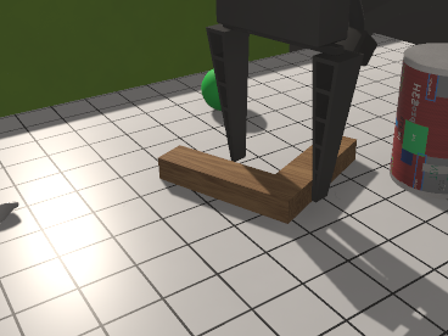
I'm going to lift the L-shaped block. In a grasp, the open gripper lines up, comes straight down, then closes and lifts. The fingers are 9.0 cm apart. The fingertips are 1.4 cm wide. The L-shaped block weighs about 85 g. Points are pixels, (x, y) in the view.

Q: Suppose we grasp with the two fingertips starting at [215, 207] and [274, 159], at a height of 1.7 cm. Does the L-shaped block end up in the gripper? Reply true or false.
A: true
